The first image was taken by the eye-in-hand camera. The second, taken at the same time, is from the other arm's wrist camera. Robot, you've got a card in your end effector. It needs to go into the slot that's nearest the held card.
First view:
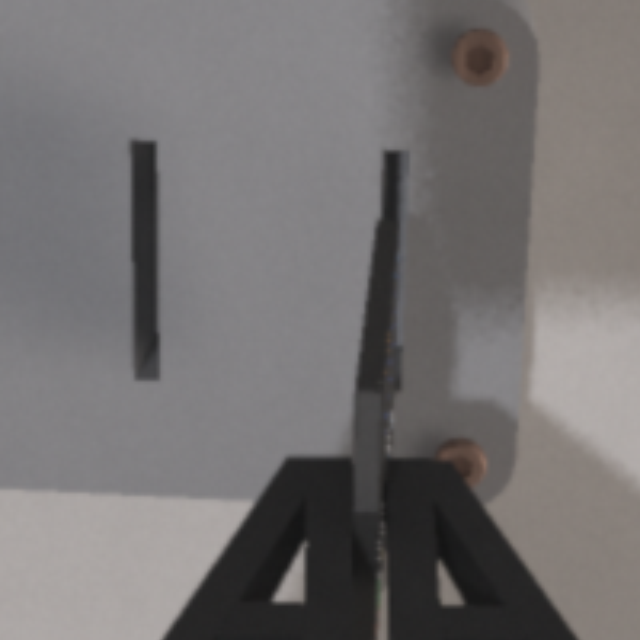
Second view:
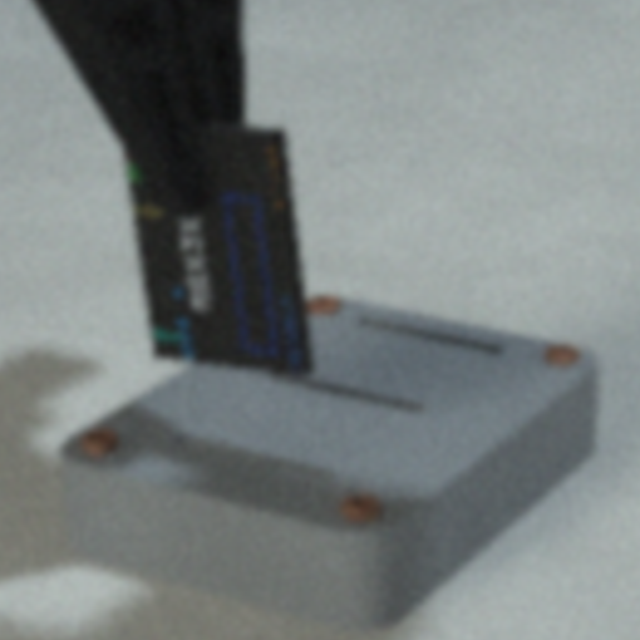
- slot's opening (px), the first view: [391, 273]
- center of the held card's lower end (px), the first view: [384, 342]
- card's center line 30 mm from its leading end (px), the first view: [366, 518]
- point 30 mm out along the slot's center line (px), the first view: [377, 393]
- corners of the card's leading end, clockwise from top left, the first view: [376, 218], [400, 219], [392, 459], [369, 458]
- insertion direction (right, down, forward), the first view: [0.06, -0.33, 0.94]
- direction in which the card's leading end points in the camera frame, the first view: [0.07, -0.42, 0.91]
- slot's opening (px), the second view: [251, 455]
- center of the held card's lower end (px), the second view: [233, 365]
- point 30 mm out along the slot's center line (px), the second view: [241, 241]
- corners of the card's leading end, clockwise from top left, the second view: [154, 359], [163, 353], [314, 372], [306, 377]
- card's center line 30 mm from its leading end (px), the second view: [202, 140]
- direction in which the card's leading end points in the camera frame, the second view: [0.08, 0.91, 0.41]
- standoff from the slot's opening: 12 mm
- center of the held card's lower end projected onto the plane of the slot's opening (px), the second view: [237, 451]
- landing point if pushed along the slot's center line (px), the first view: [390, 296]

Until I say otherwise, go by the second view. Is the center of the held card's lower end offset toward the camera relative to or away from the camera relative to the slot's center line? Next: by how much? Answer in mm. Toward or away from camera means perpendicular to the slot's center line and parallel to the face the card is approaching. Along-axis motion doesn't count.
away, 1 mm

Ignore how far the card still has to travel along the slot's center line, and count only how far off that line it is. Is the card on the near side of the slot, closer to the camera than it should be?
No

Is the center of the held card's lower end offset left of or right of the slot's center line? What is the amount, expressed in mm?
left, 2 mm

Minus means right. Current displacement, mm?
2 mm

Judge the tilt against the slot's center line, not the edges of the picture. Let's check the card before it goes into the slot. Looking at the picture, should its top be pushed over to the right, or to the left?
Right

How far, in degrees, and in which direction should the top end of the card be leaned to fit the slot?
4° to the right

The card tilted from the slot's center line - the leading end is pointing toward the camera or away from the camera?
toward
